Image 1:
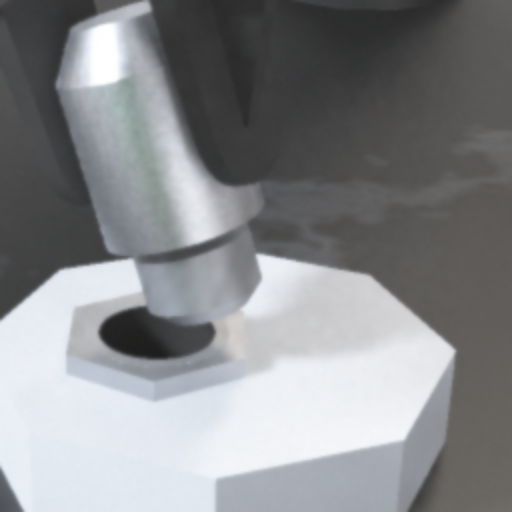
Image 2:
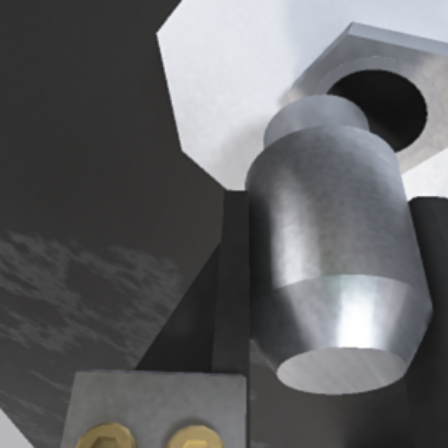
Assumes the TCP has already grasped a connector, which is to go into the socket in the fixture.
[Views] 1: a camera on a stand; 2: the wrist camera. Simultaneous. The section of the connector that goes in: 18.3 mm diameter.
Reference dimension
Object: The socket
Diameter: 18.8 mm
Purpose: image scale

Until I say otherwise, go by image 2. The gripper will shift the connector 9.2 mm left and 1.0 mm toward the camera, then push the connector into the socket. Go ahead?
No. That move goes the wrong way. Tilt the connector's rear end 19° left and 2° away from the camera, pivoting on its tip. Shift the connector 9.2 mm right and 1.0 mm toward the camera. Then push it straight in.
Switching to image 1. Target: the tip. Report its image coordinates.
(209, 308)
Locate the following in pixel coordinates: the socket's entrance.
(157, 331)
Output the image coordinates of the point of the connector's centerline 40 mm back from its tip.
(136, 58)
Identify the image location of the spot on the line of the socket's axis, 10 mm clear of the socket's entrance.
(157, 275)
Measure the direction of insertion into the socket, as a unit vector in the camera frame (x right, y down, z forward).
[0.00, 0.86, 0.50]
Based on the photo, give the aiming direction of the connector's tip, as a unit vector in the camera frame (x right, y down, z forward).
[0.29, 0.89, 0.34]
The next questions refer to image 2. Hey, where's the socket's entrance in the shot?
(372, 116)
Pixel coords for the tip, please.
(313, 128)
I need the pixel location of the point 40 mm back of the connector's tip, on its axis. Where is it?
(335, 326)
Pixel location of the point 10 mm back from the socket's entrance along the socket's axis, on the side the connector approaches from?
(360, 152)
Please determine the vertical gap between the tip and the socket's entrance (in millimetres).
6.4 mm
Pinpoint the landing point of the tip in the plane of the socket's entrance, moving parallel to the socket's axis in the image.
(322, 106)
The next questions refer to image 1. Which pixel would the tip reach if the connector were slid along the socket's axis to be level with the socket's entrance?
(208, 344)
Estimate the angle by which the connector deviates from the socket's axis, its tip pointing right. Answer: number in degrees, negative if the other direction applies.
17
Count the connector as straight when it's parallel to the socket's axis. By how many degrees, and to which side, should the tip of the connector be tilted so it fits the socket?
17° to the left
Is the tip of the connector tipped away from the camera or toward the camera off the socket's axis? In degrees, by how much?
toward, 9°
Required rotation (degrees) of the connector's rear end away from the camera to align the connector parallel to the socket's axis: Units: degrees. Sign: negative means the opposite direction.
-9
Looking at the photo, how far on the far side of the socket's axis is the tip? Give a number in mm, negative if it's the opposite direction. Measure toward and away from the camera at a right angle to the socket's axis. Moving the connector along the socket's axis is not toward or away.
-4.1
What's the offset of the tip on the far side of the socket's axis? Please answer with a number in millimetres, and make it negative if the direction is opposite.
-4.1
